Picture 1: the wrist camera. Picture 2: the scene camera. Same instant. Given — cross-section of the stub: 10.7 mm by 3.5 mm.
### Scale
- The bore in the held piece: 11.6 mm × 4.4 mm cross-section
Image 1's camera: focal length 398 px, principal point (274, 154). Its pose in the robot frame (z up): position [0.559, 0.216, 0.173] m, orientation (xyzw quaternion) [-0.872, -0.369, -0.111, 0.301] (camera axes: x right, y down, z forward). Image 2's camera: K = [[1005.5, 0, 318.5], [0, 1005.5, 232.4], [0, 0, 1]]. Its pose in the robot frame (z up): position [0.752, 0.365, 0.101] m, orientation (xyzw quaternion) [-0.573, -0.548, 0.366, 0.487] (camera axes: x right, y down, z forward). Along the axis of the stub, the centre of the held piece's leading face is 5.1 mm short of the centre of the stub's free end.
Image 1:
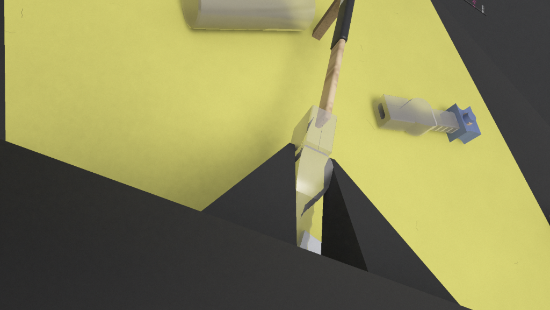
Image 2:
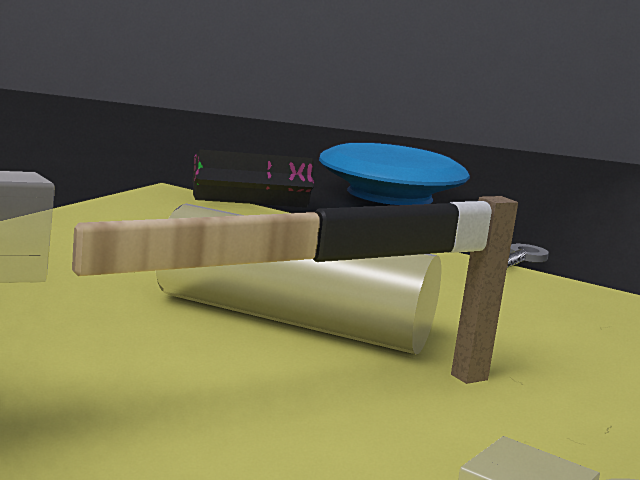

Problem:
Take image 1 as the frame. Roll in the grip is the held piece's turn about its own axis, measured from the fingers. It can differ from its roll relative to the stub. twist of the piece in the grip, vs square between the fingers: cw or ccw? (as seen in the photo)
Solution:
cw
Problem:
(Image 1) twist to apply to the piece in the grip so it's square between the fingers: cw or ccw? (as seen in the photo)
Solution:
ccw
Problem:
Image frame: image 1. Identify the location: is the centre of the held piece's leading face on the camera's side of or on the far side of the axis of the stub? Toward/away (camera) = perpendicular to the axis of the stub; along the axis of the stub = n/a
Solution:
camera's side
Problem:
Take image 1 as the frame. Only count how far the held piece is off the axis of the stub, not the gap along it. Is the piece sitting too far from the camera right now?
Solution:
No
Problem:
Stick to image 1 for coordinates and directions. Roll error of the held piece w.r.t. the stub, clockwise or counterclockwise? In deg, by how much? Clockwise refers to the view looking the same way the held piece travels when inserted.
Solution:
counterclockwise, 2°
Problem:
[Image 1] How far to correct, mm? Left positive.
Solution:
-3.3 mm
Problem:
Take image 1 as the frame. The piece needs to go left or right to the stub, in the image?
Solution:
Right
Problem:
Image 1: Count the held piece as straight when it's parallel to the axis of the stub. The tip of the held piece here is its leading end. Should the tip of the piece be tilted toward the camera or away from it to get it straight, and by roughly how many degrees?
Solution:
Toward the camera, 3°
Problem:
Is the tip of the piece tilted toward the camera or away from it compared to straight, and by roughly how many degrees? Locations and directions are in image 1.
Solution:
Away from the camera, 3°
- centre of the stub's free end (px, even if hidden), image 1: (322, 123)
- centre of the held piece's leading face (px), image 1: (314, 122)
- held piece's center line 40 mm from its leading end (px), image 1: (299, 197)
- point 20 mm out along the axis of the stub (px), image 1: (315, 157)
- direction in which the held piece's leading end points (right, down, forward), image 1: [0.21, -0.77, 0.60]
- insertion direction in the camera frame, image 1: [0.22, -0.80, 0.56]
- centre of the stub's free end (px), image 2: (74, 249)
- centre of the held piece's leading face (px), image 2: (41, 226)
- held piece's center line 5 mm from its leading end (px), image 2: (15, 226)
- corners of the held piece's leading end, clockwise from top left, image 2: (35, 171), (55, 184), (47, 283), (27, 266)
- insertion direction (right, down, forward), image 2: [0.84, -0.05, 0.55]
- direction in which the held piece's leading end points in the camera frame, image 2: [0.83, 0.00, 0.56]
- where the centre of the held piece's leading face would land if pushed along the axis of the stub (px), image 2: (66, 225)
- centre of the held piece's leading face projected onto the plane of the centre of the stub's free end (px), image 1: (316, 114)
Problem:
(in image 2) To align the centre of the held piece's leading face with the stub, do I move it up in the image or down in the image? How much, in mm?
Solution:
down, 4.9 mm
